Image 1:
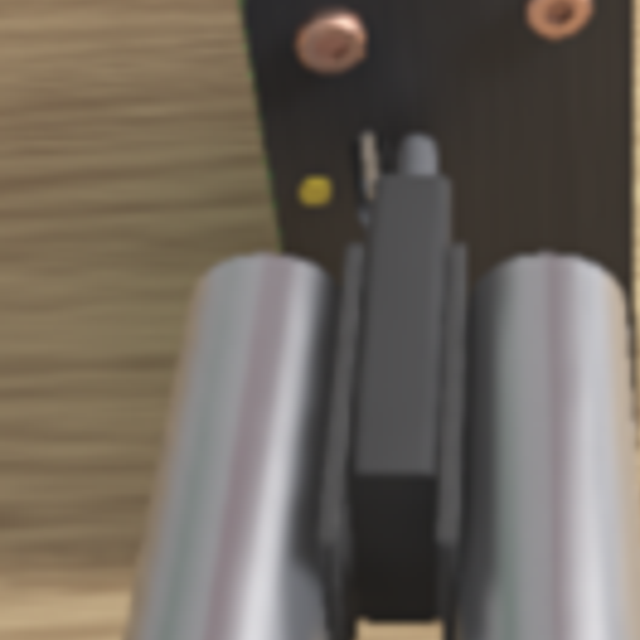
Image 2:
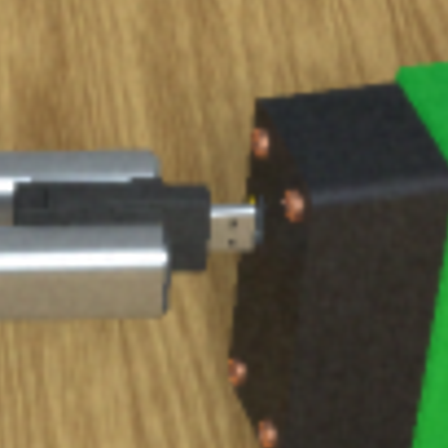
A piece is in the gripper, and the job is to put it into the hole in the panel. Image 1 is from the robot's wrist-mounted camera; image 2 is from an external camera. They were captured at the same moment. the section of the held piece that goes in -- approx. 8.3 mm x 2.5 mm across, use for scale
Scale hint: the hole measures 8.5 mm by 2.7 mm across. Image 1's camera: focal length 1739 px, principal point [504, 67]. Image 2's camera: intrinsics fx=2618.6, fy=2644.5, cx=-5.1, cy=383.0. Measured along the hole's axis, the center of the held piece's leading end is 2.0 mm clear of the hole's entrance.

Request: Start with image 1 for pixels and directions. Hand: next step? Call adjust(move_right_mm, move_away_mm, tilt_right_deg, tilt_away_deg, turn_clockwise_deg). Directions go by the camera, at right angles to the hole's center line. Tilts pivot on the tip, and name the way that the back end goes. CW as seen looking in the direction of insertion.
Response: adjust(-3.1, 0.8, 11, 0, -3)

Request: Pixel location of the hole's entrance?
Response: [373, 180]

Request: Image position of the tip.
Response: [418, 179]

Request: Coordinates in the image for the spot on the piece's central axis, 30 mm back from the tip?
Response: [397, 532]

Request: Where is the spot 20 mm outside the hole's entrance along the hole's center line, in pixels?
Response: [417, 383]

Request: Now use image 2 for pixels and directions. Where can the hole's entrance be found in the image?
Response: [260, 219]

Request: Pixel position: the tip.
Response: [254, 227]

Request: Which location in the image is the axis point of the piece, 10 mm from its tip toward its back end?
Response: [187, 228]

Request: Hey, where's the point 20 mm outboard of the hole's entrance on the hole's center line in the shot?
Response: [132, 236]

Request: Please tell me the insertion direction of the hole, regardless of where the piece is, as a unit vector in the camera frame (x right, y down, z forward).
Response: [0.97, -0.14, 0.19]

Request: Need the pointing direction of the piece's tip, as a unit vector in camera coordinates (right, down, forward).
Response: [1.00, -0.02, 0.03]

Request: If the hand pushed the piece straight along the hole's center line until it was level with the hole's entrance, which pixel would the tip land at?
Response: [267, 225]

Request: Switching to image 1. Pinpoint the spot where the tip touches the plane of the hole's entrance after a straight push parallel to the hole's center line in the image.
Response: [413, 161]
